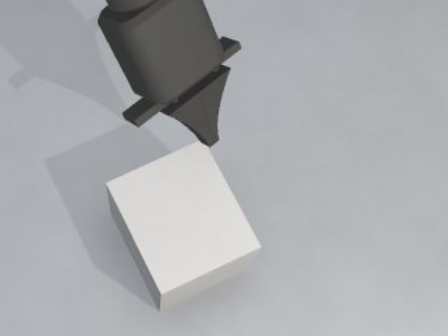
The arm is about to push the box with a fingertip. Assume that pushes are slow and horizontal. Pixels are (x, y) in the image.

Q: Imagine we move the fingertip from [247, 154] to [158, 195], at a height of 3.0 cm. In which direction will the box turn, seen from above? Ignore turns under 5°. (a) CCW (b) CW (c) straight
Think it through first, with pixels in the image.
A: In the image, it goes mostly left.
The center of mass is at [180, 229].
The push's line passes above the center of mass.
Pushing left, above the center of mass, turns it counterclockwise.
Answer: a
